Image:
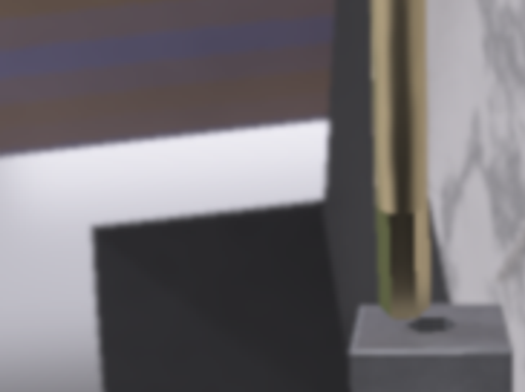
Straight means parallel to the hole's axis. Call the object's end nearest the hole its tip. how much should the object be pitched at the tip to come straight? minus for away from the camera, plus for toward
+12°
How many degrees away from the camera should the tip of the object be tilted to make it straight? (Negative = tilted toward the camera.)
-12°
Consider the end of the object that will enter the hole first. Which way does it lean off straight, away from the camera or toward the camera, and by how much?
Away from the camera, 12°
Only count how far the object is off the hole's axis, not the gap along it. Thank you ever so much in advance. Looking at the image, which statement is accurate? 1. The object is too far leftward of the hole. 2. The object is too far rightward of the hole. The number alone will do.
1
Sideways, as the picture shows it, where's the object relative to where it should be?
Too far left
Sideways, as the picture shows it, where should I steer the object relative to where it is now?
Further right
